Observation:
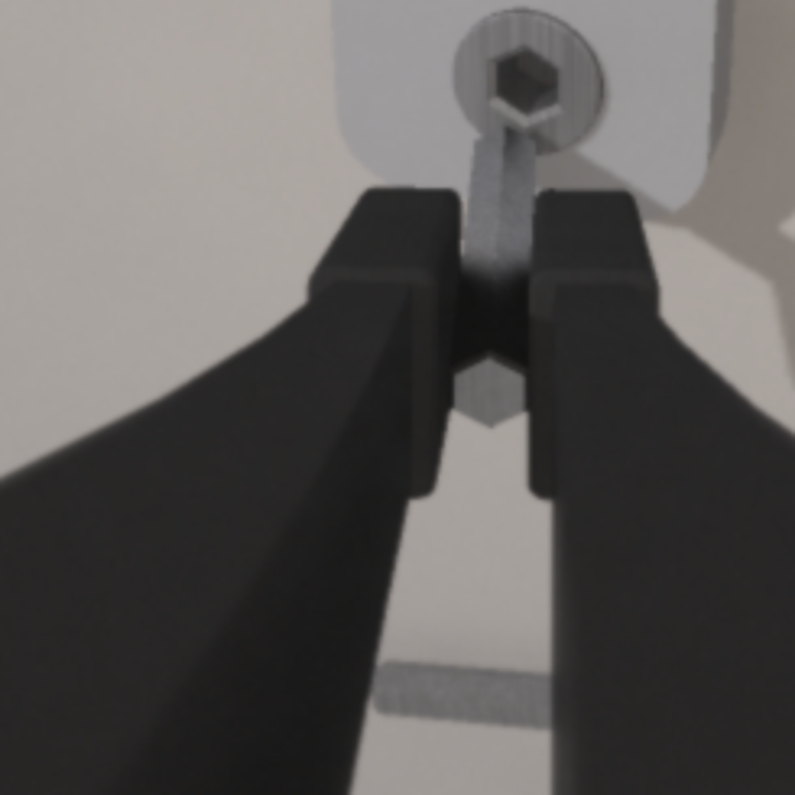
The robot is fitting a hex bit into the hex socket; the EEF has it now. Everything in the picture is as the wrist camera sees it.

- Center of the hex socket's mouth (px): (524, 86)
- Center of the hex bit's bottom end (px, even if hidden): (505, 155)
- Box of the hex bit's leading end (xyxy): [479, 129, 531, 181]
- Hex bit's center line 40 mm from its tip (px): (493, 336)
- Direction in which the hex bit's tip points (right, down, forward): [0.01, -0.38, 0.93]
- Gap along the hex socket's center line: 3.2 mm
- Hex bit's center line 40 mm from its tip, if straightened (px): (383, 336)
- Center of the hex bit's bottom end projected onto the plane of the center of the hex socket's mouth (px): (513, 143)
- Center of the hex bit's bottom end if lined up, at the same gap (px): (516, 97)

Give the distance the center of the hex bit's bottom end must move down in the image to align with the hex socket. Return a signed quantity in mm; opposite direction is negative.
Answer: -7.7

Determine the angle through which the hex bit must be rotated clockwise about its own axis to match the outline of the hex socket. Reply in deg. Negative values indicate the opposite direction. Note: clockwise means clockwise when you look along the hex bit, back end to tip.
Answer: 0

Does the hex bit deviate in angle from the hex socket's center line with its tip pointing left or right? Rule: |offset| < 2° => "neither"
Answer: Left

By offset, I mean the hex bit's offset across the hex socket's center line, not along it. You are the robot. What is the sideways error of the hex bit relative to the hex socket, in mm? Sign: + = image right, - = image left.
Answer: -1.4 mm

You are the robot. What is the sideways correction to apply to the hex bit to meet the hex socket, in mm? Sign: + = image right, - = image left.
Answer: +1.4 mm
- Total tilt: 15°
